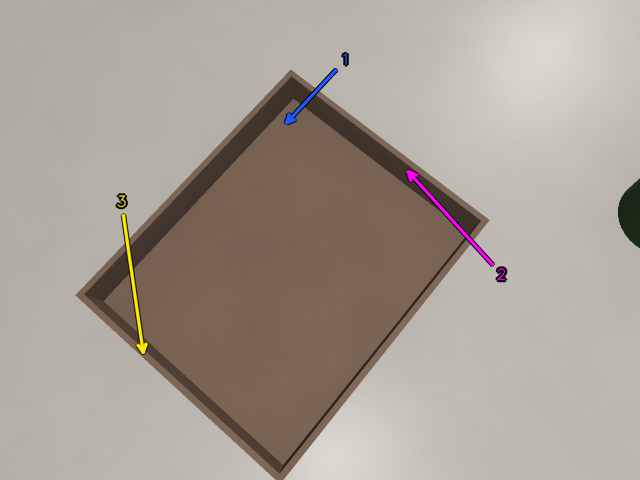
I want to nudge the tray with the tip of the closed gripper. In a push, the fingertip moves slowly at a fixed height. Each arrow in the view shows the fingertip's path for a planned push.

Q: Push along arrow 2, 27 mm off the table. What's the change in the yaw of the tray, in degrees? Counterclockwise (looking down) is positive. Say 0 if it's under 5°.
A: 21
